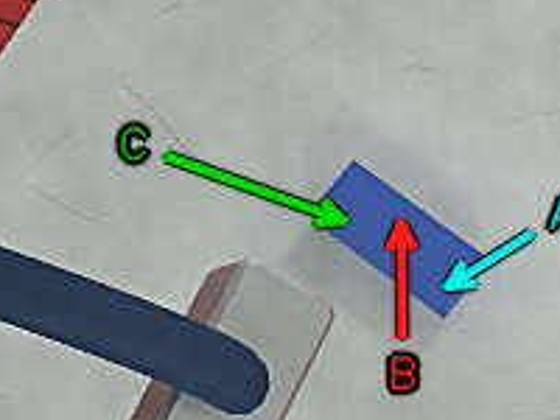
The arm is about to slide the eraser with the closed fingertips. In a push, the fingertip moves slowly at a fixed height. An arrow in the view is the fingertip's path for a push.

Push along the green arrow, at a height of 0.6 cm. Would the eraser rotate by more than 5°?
No.
